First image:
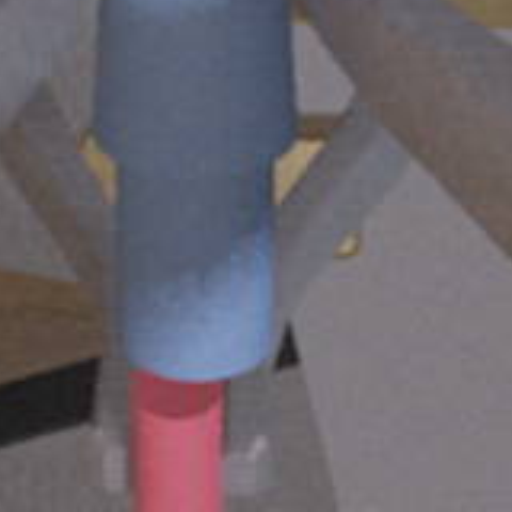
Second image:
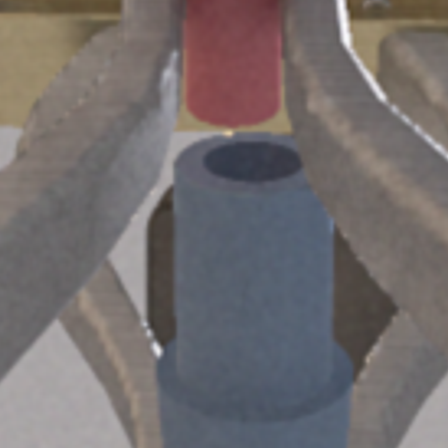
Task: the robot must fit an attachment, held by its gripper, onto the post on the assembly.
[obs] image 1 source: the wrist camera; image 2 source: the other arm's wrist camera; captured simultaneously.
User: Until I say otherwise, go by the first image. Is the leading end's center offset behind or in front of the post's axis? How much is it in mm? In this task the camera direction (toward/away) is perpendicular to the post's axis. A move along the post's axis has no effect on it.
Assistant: 0.0 mm
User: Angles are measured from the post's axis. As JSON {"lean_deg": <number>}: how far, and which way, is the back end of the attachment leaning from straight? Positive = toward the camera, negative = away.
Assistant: {"lean_deg": -8.2}
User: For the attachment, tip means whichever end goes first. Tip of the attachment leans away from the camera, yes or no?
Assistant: No
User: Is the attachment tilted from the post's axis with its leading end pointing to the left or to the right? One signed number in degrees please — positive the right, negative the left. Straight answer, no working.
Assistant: -0.4
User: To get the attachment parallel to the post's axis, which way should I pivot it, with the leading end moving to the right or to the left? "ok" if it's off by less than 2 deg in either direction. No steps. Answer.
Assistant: ok
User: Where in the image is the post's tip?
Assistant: (176, 386)
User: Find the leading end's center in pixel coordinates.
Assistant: (195, 336)
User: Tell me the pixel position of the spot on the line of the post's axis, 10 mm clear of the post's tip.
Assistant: (175, 306)
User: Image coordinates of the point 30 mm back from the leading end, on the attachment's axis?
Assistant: (194, 54)
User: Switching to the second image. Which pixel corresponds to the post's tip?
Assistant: (233, 103)
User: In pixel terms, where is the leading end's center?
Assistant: (253, 161)
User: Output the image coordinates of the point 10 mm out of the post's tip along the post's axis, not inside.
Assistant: (234, 192)
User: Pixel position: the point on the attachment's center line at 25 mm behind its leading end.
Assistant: (253, 392)
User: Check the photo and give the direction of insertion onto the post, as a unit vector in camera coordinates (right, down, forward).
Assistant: [-0.03, -0.92, -0.38]
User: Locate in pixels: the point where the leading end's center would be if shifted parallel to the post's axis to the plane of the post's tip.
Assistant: (253, 103)
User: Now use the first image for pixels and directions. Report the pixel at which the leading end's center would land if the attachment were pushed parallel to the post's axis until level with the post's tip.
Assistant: (195, 386)
